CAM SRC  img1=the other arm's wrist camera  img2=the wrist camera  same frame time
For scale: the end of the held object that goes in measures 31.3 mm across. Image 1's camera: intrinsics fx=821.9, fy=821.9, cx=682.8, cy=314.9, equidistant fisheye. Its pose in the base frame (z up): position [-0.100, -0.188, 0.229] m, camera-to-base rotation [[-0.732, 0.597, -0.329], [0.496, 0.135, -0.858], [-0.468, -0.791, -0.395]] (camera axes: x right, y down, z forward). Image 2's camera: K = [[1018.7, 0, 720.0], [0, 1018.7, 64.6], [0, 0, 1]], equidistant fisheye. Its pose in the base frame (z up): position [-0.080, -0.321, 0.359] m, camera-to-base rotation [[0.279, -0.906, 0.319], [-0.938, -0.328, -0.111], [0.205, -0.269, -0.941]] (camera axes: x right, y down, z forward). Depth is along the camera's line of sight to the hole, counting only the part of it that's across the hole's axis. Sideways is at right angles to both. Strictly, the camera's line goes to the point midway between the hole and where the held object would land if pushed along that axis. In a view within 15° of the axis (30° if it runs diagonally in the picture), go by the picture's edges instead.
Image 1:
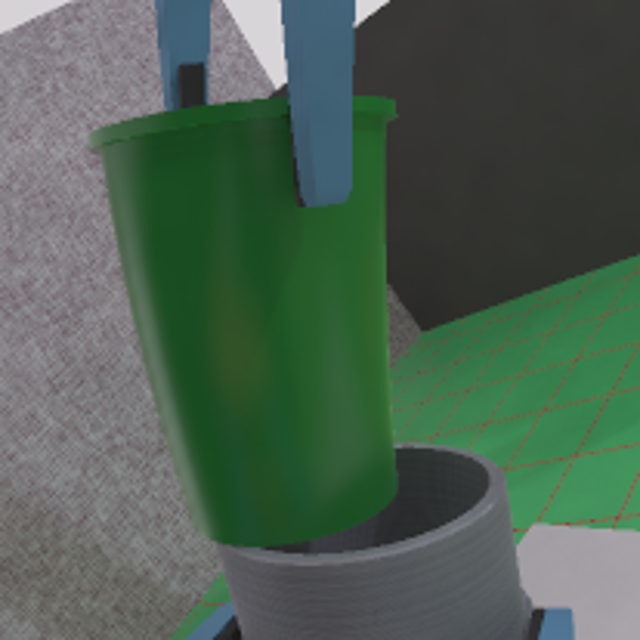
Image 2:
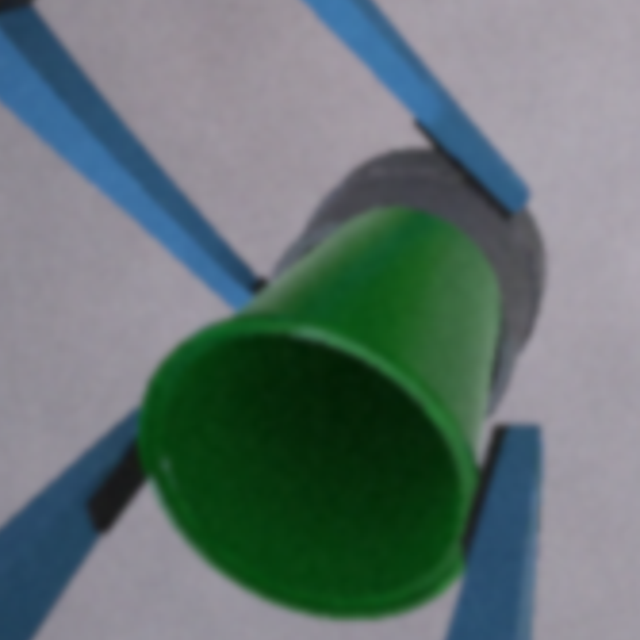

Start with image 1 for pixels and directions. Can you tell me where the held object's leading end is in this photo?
(294, 500)
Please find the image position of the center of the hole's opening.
(356, 493)
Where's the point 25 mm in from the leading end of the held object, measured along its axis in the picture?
(263, 330)
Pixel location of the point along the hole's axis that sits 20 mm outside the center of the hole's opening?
(334, 358)
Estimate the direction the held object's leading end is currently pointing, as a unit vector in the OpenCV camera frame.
[0.06, 0.98, 0.19]
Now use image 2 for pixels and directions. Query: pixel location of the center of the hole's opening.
(384, 341)
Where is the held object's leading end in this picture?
(406, 297)
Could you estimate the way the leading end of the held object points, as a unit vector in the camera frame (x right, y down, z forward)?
[-0.05, -0.20, 0.98]
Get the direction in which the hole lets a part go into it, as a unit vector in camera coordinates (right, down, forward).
[-0.05, -0.20, 0.98]
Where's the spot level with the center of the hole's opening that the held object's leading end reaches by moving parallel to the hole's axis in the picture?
(406, 297)
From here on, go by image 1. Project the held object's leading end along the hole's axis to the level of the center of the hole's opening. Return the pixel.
(294, 501)
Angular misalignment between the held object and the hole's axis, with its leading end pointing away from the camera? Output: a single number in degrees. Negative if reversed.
0.0
